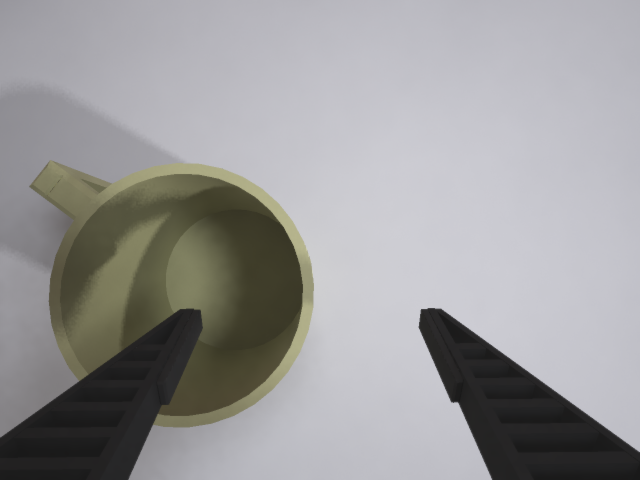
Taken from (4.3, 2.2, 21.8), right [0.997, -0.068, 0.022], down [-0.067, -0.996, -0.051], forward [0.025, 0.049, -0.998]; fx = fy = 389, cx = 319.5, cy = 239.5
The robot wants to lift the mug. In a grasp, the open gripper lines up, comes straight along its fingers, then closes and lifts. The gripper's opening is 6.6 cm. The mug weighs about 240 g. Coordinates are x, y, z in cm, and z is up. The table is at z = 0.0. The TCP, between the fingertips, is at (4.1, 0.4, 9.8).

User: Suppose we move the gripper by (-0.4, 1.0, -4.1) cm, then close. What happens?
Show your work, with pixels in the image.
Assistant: Open fingertips: (218, 280) and (379, 280)
Their height above the table: 5.7 cm
Way in: clear.
The fingers overlap it by 4.0 cm from their tips.
Width at the pads: 0.6 cm
Once gripped, the pads press on it about 10° from head-on.
Weight: about 240 g
Center of mass: (210, 275)
The pads can hold that.
Answer: It's held firmly, and lifts cleanly.
